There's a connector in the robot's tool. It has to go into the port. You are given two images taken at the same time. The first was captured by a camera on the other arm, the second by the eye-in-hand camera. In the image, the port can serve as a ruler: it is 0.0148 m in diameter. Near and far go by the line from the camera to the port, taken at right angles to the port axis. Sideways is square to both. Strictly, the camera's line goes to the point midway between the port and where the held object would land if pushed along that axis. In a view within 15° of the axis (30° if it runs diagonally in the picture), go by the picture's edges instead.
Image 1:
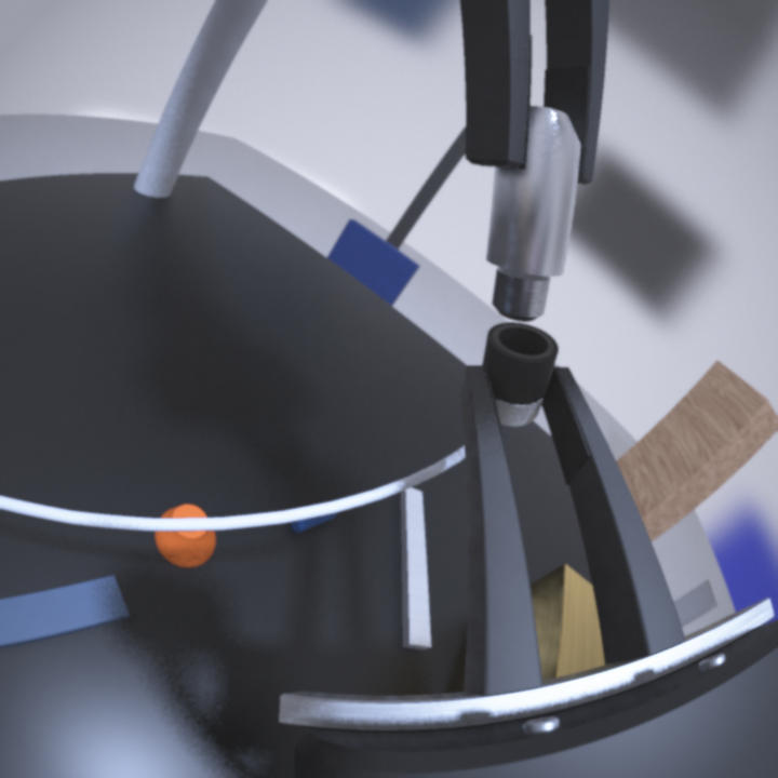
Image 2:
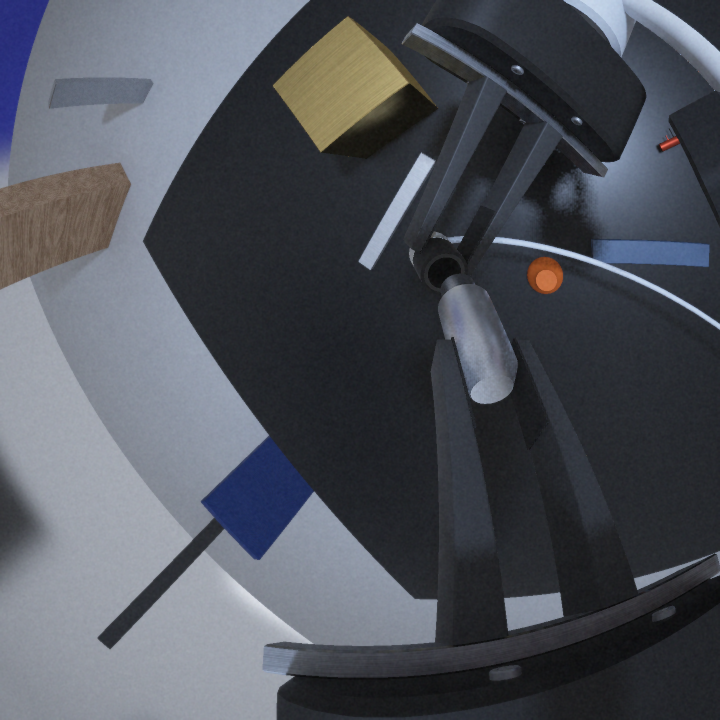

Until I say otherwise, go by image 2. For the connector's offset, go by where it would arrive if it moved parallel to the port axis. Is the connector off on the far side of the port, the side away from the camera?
Yes

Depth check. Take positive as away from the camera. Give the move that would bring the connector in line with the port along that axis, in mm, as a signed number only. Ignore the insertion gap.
-3

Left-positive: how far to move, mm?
1 mm

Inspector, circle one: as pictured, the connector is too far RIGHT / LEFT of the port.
Right

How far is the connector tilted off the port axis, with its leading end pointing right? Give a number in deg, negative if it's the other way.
8

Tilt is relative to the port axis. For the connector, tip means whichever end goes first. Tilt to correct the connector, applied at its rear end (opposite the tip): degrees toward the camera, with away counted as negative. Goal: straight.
2°

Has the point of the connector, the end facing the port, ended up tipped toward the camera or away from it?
Toward the camera
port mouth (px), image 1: (523, 340)
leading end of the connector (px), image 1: (516, 314)
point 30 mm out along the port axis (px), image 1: (544, 239)
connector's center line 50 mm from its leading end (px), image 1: (539, 128)
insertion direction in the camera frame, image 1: [0.00, 0.77, 0.64]
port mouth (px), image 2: (444, 273)
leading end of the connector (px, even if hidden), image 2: (456, 285)
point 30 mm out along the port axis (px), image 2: (468, 310)
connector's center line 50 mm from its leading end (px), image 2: (489, 379)
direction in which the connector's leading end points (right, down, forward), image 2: [0.00, -0.72, 0.69]
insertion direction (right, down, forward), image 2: [-0.08, -0.64, 0.76]
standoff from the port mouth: 8 mm
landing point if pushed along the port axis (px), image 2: (451, 277)
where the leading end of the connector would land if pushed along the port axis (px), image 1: (511, 339)
